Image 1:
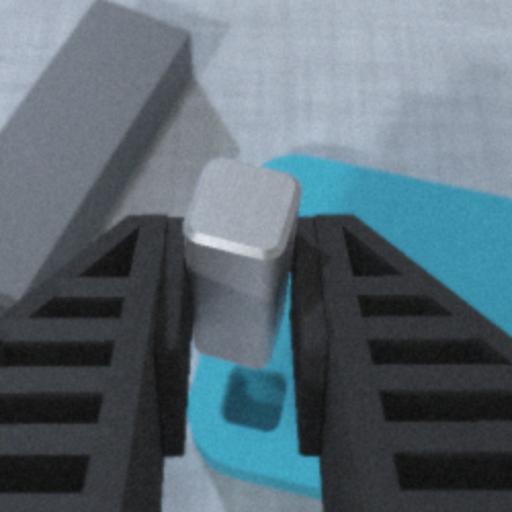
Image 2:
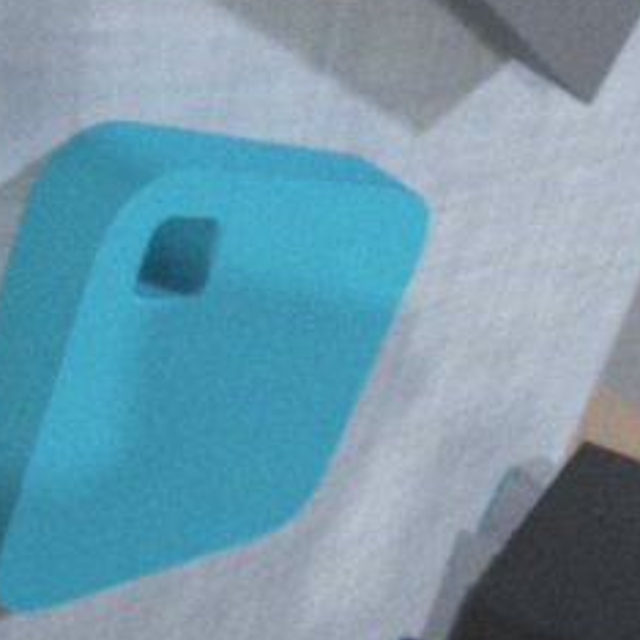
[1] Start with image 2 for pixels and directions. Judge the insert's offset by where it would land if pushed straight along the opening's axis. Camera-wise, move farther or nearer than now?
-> Farther

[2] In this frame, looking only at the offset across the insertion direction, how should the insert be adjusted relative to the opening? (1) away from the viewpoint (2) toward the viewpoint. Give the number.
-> 1
